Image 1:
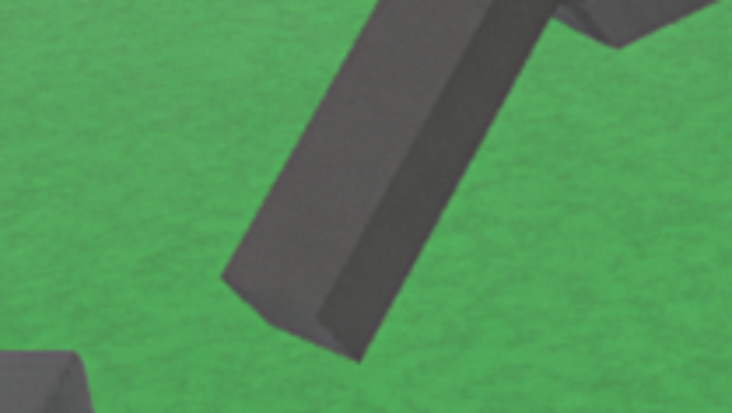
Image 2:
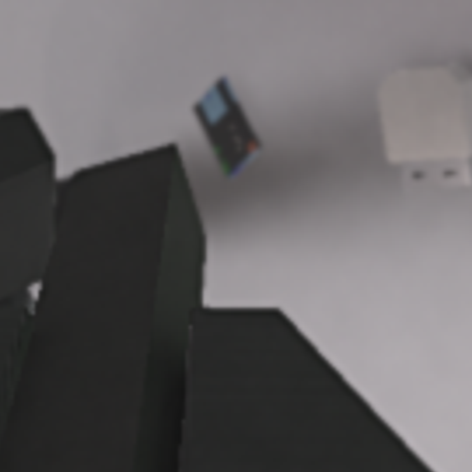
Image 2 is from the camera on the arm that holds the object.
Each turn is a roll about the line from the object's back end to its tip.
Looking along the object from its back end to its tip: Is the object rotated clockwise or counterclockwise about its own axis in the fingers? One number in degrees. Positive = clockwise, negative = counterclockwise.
-16
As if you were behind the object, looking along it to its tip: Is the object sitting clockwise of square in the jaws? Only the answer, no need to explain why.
no
